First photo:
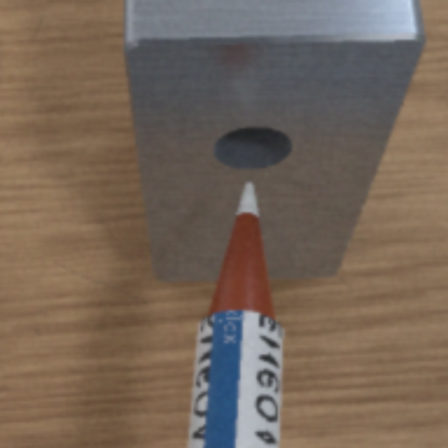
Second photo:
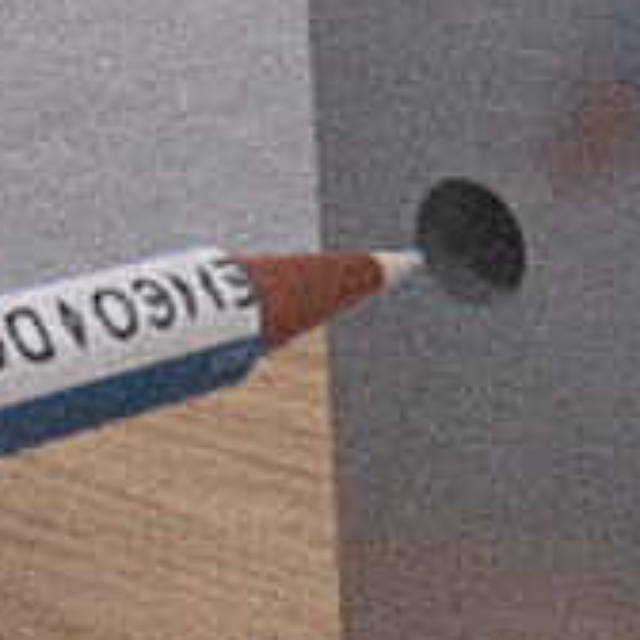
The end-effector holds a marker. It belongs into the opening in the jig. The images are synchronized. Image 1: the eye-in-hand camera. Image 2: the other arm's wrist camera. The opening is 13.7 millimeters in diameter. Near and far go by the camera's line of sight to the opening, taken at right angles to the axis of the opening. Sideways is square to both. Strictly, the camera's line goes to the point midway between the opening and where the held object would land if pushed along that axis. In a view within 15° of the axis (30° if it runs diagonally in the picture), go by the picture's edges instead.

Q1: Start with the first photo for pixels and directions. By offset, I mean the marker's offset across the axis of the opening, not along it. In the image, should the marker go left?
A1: No

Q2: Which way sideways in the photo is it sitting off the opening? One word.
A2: left

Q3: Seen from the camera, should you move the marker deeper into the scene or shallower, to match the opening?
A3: Deeper

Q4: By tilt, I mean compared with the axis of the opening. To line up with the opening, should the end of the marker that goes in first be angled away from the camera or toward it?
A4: toward

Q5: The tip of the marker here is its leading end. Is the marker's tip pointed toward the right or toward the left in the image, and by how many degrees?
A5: Toward the right, 5°

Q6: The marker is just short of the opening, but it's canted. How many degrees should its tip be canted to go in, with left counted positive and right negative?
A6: +5°
